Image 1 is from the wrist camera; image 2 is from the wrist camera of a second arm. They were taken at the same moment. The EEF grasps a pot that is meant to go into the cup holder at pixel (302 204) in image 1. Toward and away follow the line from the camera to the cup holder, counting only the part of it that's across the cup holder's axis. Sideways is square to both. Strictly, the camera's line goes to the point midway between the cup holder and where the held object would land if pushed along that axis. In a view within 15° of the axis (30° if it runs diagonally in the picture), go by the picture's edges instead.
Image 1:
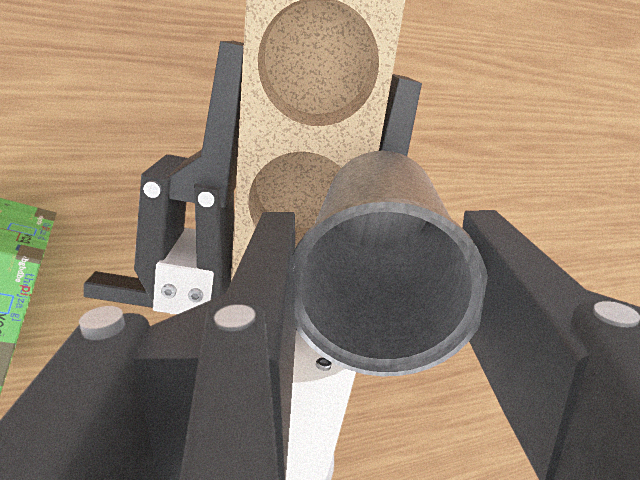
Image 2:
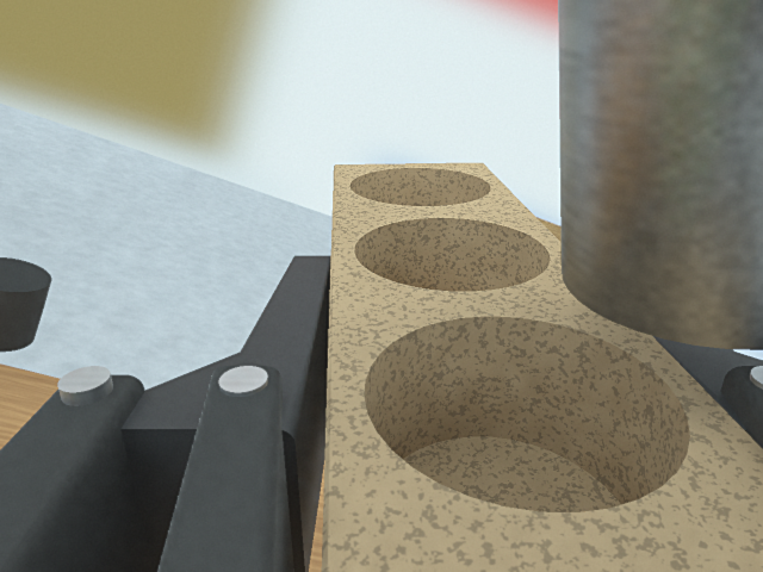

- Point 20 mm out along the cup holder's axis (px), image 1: [300, 232]
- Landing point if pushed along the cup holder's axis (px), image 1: [376, 191]
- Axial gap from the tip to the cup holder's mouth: 9 mm
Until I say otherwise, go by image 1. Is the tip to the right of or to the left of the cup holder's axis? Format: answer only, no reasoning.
Right
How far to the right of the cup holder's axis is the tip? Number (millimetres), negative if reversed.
22
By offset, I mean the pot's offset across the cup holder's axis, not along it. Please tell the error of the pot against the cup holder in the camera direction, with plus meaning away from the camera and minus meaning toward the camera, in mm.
-1 mm
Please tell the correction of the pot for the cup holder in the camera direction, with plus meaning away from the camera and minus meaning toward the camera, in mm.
+1 mm
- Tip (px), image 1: [380, 202]
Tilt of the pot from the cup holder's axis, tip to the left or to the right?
Right
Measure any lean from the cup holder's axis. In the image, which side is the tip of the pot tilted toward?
Right
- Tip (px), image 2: [701, 274]
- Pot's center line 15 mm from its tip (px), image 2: [725, 132]
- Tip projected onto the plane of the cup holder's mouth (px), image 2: [681, 349]
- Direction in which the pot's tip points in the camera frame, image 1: [0.10, -0.42, 0.90]
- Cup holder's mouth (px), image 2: [518, 390]
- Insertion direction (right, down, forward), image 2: [0.00, 0.90, 0.43]
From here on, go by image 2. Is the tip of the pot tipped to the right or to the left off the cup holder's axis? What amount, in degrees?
4.9° right
